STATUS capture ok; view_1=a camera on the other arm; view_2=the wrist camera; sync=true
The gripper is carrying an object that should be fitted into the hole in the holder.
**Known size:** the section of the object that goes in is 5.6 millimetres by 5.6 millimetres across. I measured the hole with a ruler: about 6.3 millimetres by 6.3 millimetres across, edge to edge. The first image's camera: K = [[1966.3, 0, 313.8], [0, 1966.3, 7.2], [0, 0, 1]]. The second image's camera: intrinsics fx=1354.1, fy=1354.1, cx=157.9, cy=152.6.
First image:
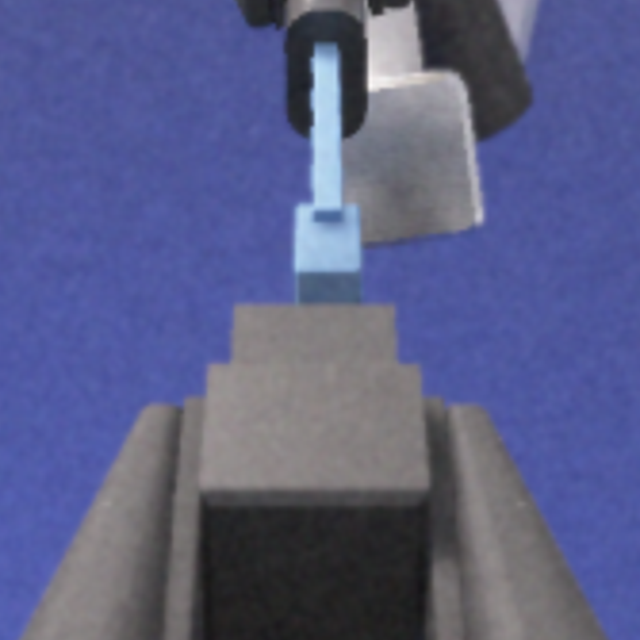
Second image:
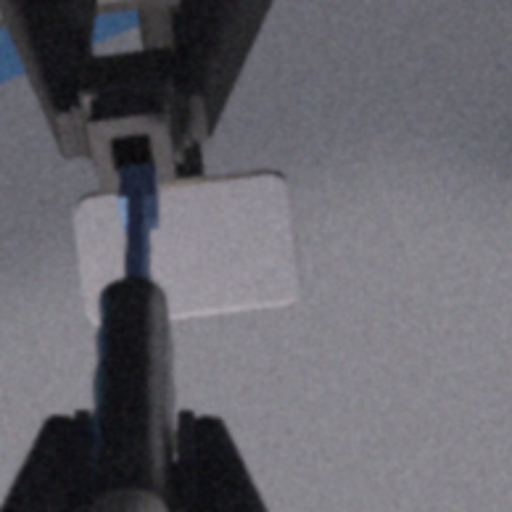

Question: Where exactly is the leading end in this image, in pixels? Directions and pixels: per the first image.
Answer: (329, 298)
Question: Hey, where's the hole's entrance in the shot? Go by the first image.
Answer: (314, 369)
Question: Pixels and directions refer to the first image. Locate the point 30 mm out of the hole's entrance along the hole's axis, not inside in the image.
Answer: (314, 171)
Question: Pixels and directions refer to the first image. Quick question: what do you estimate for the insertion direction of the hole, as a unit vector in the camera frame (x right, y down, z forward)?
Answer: [0.00, 0.45, -0.89]
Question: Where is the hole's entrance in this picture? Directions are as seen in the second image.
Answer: (132, 153)
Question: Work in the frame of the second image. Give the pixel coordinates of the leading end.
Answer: (139, 180)
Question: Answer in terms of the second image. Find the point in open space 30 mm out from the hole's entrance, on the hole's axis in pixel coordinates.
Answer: (130, 252)
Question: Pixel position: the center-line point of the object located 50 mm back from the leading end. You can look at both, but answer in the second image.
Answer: (136, 365)
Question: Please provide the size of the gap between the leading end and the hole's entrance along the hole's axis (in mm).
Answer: 10.1 mm
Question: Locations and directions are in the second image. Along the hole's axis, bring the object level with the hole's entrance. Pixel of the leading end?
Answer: (139, 150)
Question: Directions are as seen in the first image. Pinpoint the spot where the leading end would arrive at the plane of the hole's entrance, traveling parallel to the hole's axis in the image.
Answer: (329, 372)
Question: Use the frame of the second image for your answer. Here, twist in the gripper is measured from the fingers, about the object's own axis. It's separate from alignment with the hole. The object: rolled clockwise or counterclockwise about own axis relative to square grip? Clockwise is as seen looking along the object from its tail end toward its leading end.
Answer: counterclockwise
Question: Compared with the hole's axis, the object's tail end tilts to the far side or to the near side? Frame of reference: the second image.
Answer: near side
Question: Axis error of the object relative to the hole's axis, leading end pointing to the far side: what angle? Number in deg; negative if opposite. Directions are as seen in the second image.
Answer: 2
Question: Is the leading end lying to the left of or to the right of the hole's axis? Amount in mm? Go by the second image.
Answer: right, 1.2 mm
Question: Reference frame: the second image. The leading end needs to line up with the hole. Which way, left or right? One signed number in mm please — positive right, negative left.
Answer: -1.2
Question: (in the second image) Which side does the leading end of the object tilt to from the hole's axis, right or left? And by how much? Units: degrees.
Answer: 0 deg
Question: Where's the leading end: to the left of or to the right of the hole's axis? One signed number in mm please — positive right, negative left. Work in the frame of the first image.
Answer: 1.2
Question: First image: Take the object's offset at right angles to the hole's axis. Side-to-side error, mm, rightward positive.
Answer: 1.2 mm
